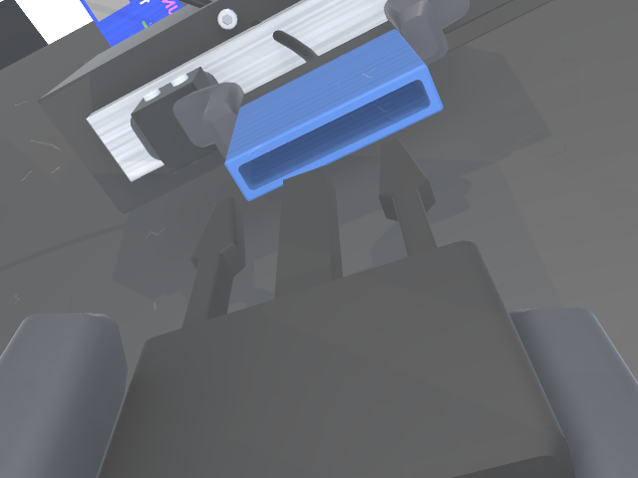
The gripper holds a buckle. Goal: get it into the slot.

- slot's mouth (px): (332, 137)
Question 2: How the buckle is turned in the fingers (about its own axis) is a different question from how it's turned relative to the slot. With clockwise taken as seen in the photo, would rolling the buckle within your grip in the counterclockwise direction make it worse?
Yes
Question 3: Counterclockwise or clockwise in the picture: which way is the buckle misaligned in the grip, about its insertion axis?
counterclockwise
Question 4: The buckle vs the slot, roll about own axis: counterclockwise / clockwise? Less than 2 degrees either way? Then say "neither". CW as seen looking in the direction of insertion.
clockwise
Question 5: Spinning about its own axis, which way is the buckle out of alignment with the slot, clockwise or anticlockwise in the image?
It's out clockwise.
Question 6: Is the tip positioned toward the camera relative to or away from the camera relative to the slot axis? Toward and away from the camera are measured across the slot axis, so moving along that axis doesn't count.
away
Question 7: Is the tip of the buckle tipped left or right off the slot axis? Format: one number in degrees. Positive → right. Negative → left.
1
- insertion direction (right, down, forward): [-0.03, -0.49, 0.87]
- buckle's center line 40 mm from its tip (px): (311, 399)
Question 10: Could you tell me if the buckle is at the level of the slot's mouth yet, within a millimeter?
no
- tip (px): (309, 184)
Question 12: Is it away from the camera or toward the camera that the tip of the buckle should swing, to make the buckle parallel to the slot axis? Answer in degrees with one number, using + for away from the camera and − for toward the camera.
3
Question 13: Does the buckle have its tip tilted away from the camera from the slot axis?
no
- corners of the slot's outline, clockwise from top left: (236, 167), (420, 77), (431, 105), (251, 191)
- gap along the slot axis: 11.0 mm
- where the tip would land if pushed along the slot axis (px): (308, 155)
